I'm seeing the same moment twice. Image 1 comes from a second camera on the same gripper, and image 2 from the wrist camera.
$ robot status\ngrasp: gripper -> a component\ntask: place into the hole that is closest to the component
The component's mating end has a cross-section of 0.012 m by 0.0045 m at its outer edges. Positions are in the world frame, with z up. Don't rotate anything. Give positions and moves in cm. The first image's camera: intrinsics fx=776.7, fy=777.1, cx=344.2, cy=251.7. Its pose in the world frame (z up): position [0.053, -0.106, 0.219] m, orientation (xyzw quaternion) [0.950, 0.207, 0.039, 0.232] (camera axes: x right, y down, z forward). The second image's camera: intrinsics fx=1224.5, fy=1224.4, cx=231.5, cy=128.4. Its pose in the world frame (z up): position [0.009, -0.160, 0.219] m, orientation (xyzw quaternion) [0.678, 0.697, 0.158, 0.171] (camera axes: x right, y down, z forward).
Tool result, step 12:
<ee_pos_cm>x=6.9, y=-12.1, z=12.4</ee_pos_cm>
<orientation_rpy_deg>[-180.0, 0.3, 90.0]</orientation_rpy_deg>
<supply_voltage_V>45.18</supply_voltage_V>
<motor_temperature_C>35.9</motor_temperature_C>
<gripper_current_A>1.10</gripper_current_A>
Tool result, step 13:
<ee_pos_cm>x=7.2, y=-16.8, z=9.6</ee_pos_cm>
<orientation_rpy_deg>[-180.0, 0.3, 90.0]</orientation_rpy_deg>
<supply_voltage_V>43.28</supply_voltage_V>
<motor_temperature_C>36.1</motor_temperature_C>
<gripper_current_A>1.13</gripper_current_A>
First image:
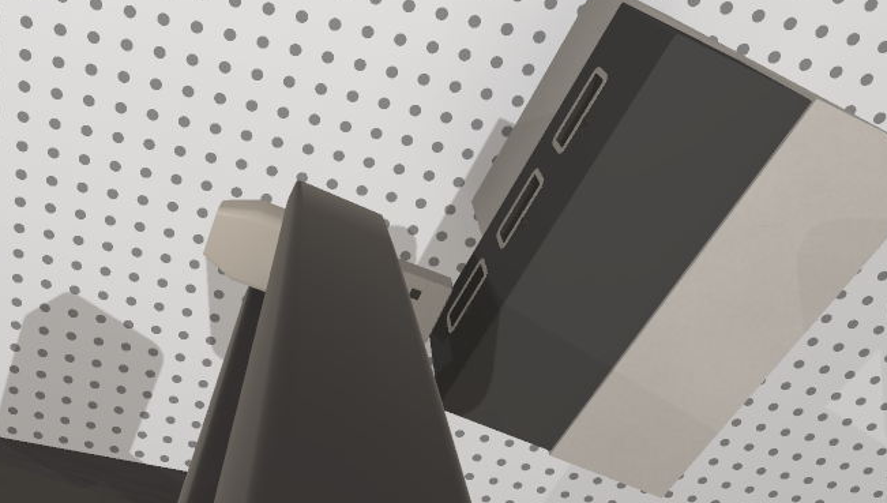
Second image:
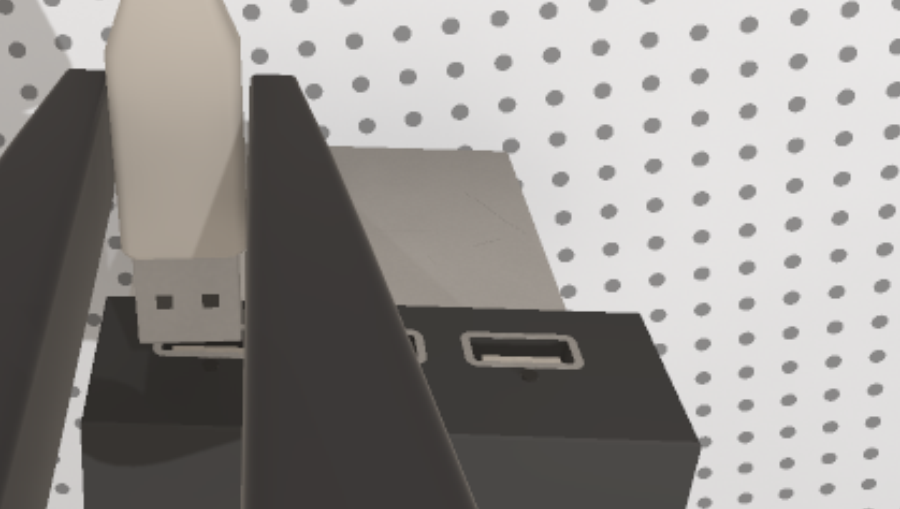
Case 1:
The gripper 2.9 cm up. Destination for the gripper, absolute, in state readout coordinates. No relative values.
x=7.2, y=-16.8, z=12.5
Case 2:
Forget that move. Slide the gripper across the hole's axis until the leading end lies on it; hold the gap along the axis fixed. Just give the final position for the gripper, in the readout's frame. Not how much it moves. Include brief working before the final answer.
Now at x=7.2, y=-16.8, z=9.6
Move by x=0.0, y=0.2, z=-0.5
x: 7.2 + 0.0 = 7.2
y: -16.8 + 0.2 = -16.6
z: 9.6 - 0.5 = 9.1
Answer: x=7.2, y=-16.6, z=9.1
